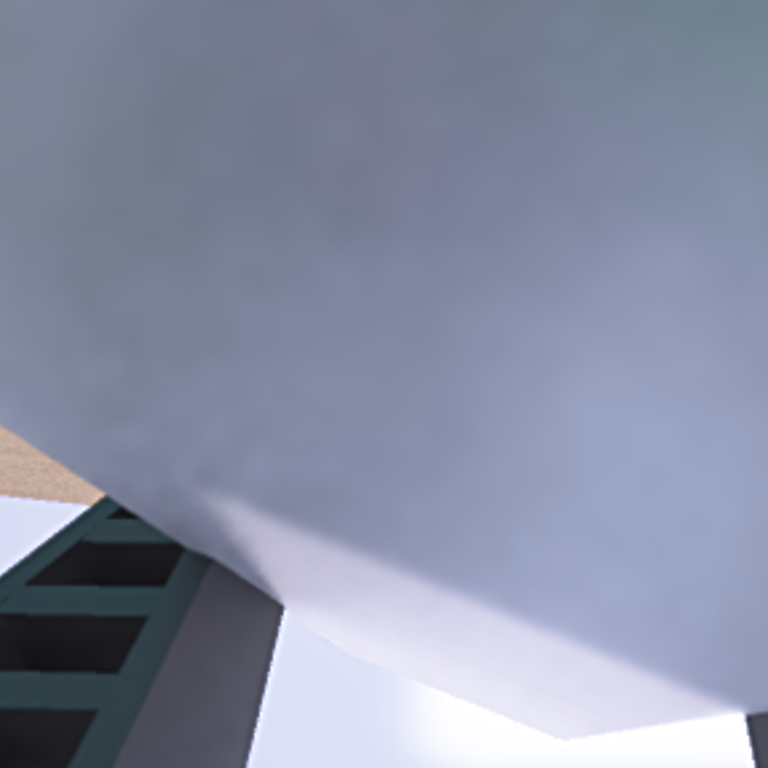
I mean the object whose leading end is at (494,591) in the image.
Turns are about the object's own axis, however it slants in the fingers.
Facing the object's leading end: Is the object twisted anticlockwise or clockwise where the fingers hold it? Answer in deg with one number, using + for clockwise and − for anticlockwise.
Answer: -20.0
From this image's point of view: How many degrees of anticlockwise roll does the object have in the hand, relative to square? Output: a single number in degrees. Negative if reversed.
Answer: -20.0
